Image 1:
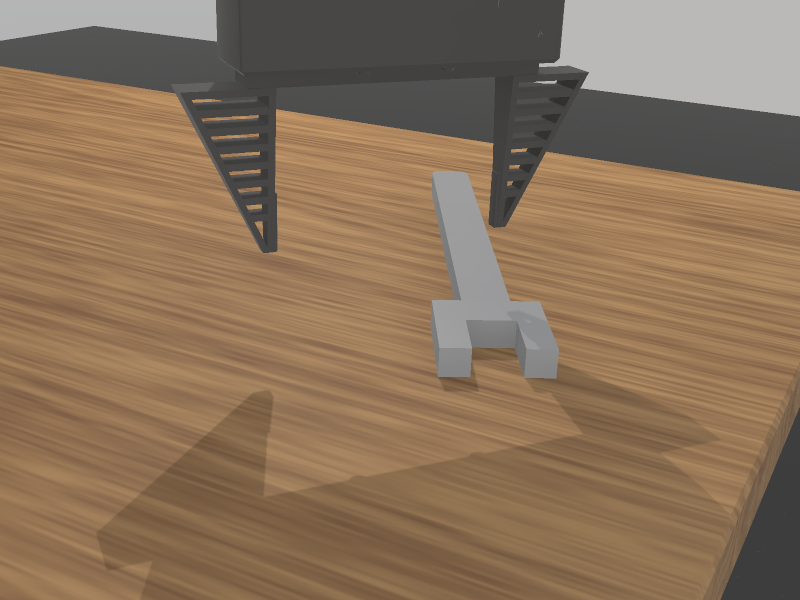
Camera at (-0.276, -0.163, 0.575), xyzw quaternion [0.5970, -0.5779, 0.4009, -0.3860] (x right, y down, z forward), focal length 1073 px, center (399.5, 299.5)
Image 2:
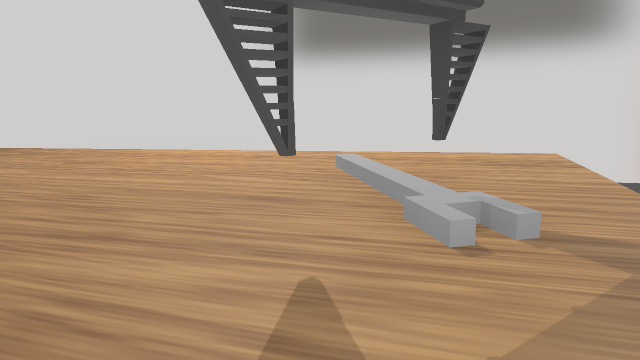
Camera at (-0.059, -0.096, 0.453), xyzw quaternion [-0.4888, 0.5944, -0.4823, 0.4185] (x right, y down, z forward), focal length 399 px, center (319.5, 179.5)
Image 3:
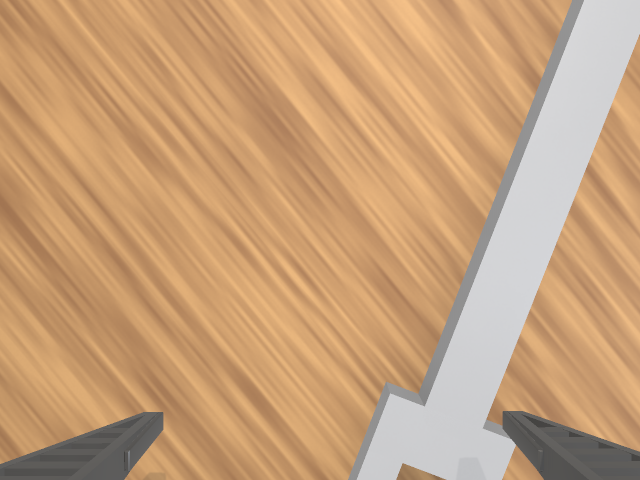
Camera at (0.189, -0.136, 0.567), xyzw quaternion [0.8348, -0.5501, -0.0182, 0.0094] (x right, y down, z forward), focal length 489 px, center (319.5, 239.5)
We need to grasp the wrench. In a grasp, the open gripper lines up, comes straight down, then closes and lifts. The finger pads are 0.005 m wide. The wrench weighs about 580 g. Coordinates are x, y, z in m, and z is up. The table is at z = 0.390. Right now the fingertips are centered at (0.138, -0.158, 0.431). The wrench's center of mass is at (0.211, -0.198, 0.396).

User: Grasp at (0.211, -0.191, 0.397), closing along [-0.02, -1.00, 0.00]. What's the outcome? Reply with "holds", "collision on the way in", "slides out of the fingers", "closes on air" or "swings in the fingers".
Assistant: holds
